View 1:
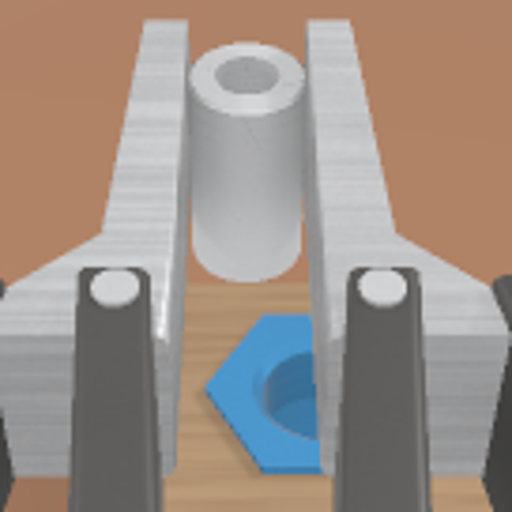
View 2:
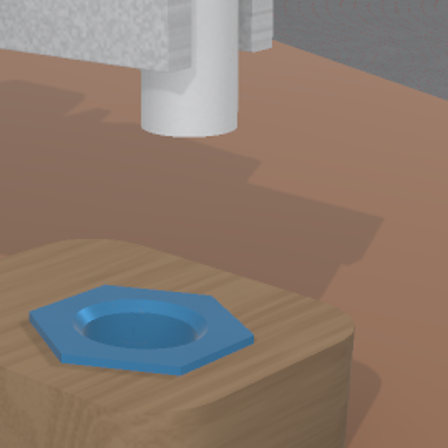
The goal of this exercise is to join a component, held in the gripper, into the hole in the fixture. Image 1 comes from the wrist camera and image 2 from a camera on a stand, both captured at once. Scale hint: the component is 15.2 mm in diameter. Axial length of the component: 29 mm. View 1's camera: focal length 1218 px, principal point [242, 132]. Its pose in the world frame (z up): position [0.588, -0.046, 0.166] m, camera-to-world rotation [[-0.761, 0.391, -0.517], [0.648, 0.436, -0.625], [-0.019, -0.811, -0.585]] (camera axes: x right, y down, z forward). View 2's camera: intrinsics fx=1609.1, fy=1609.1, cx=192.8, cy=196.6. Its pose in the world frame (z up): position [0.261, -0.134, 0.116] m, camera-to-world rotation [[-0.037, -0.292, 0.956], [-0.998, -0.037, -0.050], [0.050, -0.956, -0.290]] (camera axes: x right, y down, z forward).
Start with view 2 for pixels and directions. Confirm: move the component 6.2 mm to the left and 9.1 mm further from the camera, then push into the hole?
No. That move goes the wrong way. Swing the component's rear end 3° to the right, pivoting on its leading end. Shift the component 6.2 mm to the left and 9.1 mm nearer to the camera. Then push it straight in.
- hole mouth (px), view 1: [321, 385]
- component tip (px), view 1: [246, 243]
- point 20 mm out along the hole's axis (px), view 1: [323, 291]
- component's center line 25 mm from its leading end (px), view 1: [247, 101]
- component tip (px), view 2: [189, 125]
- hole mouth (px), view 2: [140, 323]
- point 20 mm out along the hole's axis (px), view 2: [145, 201]
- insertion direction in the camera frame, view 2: [-0.05, 0.96, 0.29]
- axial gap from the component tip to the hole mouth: 30.0 mm
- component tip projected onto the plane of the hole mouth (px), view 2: [180, 304]
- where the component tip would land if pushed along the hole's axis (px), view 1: [250, 390]

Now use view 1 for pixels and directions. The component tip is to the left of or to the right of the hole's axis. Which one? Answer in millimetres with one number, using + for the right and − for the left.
-11.0

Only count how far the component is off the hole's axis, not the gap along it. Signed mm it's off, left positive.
11.0 mm
